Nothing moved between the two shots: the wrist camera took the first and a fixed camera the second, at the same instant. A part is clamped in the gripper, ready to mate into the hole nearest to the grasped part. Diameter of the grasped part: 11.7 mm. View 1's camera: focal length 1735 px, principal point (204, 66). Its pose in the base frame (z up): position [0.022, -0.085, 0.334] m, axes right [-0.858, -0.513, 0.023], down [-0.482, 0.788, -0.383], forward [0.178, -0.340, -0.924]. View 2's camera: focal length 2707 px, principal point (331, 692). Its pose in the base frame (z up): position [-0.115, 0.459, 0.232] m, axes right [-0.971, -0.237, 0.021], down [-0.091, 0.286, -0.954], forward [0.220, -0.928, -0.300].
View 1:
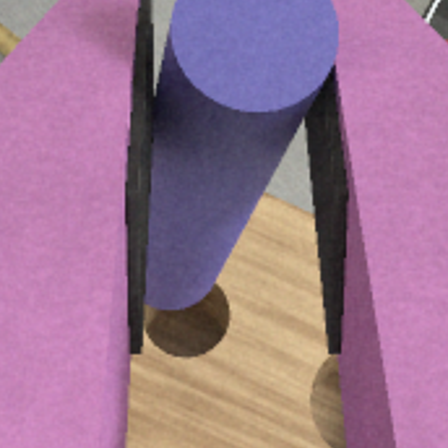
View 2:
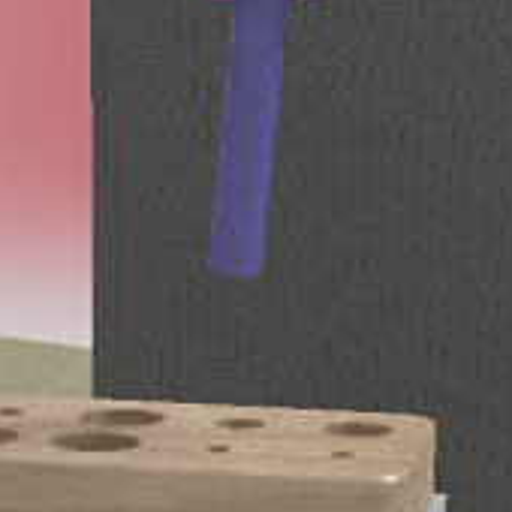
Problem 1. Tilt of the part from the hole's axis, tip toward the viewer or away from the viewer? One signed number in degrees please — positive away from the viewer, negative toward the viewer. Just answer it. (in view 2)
4
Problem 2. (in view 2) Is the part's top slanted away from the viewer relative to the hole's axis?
no
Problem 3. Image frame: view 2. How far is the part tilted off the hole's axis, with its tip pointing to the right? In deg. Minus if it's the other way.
-5
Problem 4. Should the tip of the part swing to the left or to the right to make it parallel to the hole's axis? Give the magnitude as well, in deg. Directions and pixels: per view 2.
right, 5°
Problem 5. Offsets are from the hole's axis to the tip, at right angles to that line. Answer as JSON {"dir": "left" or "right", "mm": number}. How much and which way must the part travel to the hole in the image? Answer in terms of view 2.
{"dir": "right", "mm": 2}
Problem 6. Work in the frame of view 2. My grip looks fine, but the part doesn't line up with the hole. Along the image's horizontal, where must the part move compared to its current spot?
To the right of it.
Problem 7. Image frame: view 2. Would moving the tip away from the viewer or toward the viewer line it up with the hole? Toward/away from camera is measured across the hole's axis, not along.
away
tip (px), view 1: (169, 260)
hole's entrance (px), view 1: (186, 314)
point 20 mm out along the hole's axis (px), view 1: (188, 274)
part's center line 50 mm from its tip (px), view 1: (208, 157)
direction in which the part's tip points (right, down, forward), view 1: [-0.09, 0.29, 0.95]
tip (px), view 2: (234, 269)
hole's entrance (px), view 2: (239, 423)
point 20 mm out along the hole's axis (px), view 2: (240, 338)
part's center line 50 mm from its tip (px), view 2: (256, 47)
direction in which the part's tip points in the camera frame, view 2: [-0.11, 0.92, 0.37]
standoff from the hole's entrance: 36 mm
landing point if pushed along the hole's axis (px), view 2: (232, 426)
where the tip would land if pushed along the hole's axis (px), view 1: (168, 334)
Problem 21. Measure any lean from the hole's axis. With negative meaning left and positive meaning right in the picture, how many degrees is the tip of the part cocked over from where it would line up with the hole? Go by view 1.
-4°
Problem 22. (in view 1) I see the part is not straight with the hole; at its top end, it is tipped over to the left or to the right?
It is tipped to the right.
